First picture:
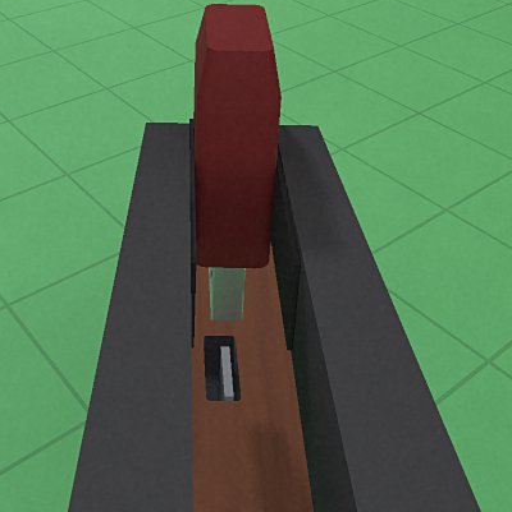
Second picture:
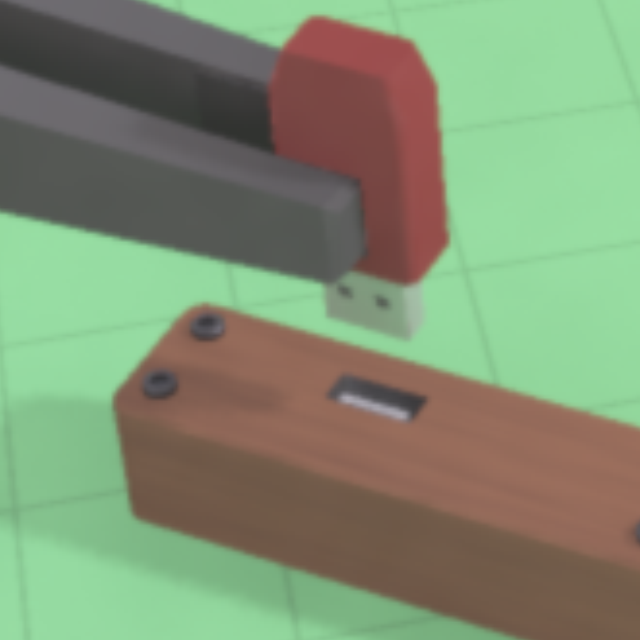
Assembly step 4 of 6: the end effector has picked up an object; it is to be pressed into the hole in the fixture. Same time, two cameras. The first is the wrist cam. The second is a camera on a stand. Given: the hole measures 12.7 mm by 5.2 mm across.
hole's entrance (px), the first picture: (221, 366)
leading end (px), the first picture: (224, 292)
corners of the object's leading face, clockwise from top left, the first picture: (208, 264), (237, 265), (242, 322), (210, 321)
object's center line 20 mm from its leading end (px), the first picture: (230, 179)
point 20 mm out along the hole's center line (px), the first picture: (226, 263)
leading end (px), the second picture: (375, 320)
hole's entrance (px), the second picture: (376, 397)
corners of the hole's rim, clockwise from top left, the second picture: (343, 372), (429, 397), (411, 423), (323, 397)
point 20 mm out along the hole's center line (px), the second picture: (365, 280)
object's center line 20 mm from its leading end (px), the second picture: (363, 197)
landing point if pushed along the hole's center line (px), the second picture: (383, 400)
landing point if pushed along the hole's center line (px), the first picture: (221, 361)
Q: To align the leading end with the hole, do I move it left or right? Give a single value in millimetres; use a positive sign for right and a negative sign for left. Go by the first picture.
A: 0.0
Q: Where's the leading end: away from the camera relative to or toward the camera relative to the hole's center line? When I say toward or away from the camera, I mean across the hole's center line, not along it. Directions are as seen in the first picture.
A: away
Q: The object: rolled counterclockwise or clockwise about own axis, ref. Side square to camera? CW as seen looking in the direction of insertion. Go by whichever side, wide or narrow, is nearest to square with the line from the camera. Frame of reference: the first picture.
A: counterclockwise
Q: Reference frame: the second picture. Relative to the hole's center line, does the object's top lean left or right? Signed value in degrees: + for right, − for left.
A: 0.0
